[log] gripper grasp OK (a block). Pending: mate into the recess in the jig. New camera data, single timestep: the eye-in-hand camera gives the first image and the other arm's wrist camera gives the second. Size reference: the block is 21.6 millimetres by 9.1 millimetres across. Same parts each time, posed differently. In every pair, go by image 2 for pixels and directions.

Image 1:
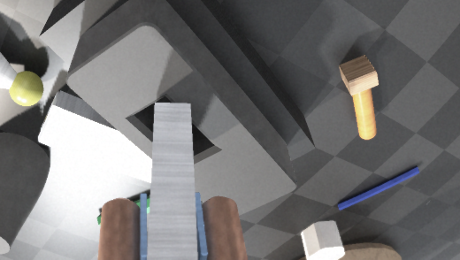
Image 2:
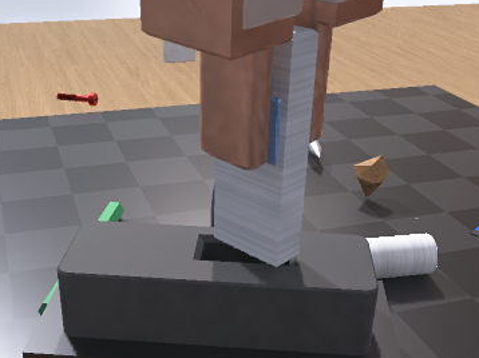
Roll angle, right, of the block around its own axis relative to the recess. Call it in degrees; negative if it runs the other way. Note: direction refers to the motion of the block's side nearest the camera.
-39

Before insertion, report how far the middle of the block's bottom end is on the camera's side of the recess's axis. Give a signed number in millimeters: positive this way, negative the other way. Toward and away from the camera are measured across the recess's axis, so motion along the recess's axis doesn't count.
0.2

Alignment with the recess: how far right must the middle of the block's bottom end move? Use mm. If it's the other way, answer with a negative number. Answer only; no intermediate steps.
-2.4
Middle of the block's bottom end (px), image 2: (255, 248)
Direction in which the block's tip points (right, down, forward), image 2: [-0.02, 0.87, 0.48]

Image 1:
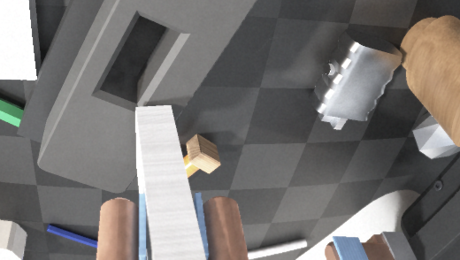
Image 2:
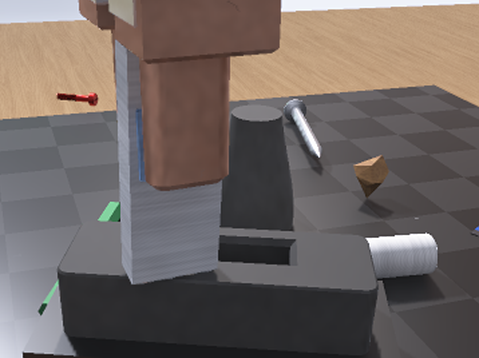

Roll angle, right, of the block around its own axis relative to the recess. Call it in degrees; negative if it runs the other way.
27

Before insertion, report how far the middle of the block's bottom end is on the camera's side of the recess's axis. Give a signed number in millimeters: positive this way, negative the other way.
11.6

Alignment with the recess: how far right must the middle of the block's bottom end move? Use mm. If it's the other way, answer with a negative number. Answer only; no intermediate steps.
19.3
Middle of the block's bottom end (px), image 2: (169, 269)
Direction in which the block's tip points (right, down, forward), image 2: [-0.05, 0.85, 0.53]

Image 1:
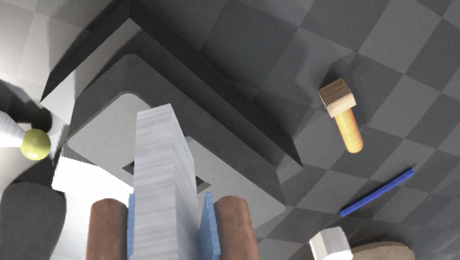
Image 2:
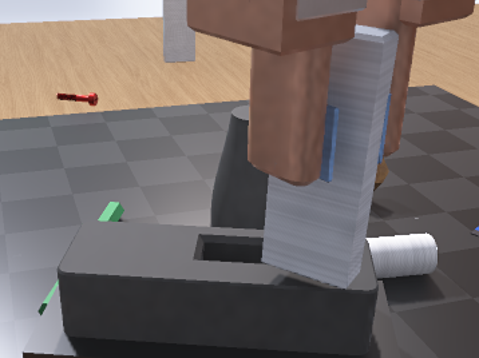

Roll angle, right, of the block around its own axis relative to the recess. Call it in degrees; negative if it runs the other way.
-26

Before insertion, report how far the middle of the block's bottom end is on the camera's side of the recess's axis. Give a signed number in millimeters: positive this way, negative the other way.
14.0

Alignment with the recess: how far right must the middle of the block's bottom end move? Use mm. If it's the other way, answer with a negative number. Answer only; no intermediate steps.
-16.3
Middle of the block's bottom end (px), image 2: (310, 270)
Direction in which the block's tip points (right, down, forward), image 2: [-0.04, 0.87, 0.49]

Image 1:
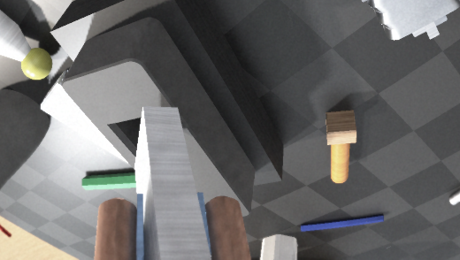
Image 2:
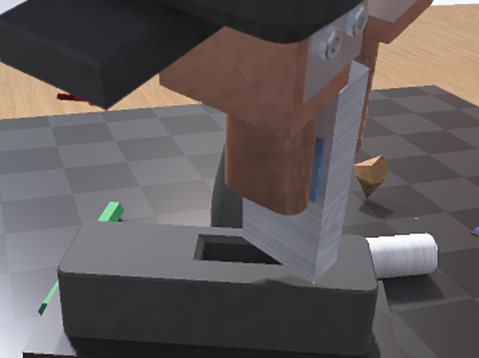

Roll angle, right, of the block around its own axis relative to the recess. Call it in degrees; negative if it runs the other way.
-38

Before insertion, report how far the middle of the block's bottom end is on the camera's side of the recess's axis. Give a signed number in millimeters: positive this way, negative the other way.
10.5

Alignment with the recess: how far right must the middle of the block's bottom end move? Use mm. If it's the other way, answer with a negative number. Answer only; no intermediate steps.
-10.7
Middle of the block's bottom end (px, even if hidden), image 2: (288, 251)
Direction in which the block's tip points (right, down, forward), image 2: [0.03, 0.64, 0.77]
